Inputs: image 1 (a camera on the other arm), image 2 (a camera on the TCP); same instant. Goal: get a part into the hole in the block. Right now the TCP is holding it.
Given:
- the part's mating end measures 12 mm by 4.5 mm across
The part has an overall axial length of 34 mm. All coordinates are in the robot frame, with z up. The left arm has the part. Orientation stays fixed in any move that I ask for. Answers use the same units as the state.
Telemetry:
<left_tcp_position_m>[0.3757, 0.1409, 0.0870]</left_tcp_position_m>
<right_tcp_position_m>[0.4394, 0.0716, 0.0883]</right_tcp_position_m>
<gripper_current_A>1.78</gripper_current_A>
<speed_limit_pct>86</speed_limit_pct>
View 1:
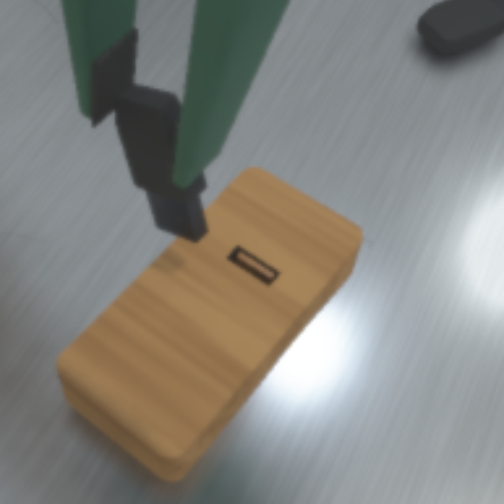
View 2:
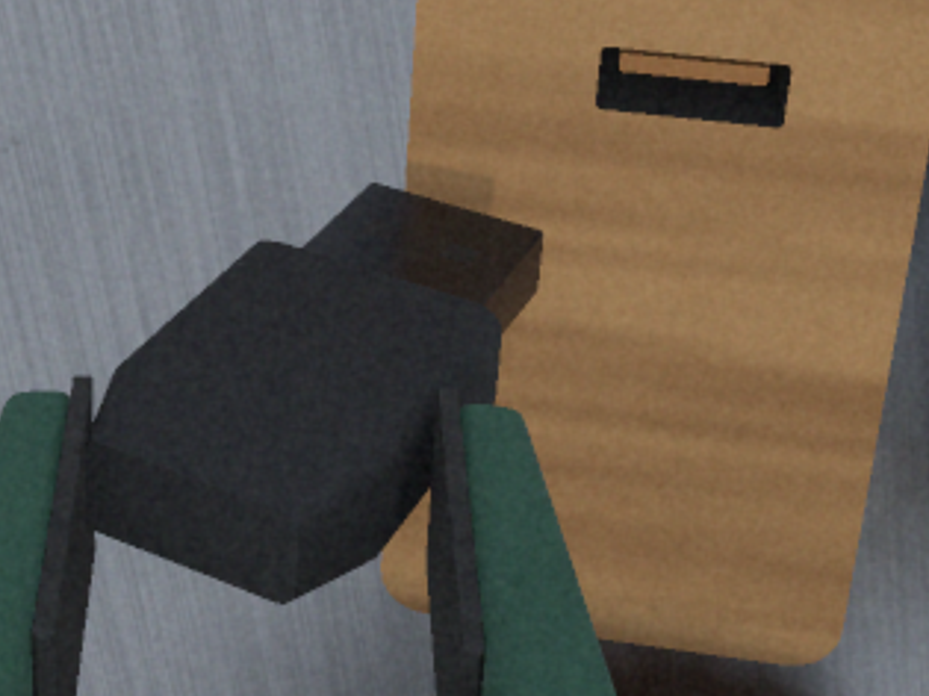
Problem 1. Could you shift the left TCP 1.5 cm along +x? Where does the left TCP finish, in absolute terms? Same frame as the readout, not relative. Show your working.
Now at [0.3757, 0.1409, 0.0870]
Move by [0.0150, 0.0000, 0.0000]
x: 0.3757 + 0.0150 = 0.3907
y: 0.1409 + 0.0000 = 0.1409
z: 0.0870 + 0.0000 = 0.0870
Answer: [0.3907, 0.1409, 0.0870]
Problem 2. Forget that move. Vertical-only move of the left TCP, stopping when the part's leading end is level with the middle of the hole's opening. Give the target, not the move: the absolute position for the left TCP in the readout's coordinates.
[0.3757, 0.1409, 0.0779]
